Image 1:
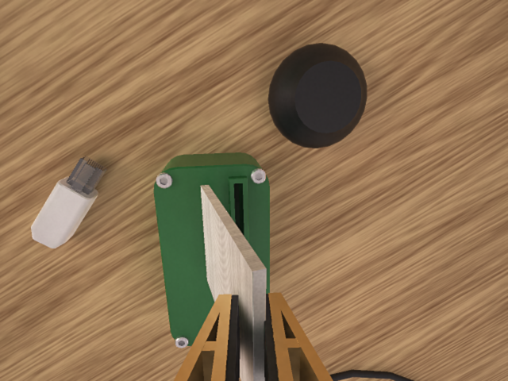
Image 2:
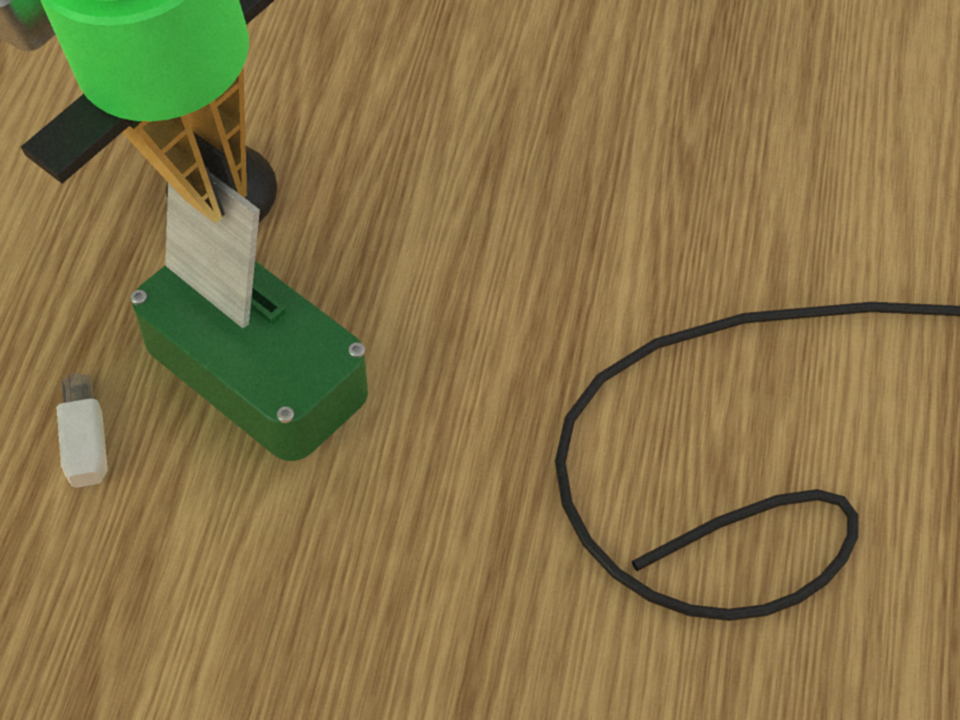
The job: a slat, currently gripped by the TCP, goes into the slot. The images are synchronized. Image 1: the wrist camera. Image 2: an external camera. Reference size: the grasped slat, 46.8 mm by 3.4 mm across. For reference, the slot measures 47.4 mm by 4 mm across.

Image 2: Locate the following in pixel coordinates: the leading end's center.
[206, 294]
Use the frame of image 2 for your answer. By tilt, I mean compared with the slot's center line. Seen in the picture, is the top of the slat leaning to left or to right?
right
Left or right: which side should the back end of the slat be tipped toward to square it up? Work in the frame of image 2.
Left
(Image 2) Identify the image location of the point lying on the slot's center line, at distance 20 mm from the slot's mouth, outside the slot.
[229, 251]
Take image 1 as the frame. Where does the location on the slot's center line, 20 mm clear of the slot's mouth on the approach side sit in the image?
[244, 253]
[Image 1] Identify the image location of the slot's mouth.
[239, 232]
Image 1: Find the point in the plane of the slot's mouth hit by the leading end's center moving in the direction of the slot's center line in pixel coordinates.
[207, 231]
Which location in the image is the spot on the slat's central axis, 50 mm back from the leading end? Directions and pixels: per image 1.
[240, 307]
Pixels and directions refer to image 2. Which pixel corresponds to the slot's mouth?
[235, 279]
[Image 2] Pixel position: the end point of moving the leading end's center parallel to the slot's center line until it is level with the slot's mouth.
[207, 299]
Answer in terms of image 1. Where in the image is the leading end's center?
[207, 234]
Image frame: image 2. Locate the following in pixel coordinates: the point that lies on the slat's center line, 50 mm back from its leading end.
[212, 208]
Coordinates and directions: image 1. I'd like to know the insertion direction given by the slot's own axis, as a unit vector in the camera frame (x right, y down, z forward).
[-0.13, -0.29, 0.95]
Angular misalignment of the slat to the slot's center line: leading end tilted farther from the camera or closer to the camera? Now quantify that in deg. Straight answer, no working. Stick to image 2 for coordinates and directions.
closer, 5°
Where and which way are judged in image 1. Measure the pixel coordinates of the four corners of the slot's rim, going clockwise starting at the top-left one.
[233, 183], [242, 183], [245, 276], [237, 277]
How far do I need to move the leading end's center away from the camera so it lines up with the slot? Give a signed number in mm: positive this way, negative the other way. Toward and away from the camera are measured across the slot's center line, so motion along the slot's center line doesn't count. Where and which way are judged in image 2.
7
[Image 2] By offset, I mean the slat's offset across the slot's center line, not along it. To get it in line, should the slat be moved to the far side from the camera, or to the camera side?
To the far side from the camera, 7 mm.
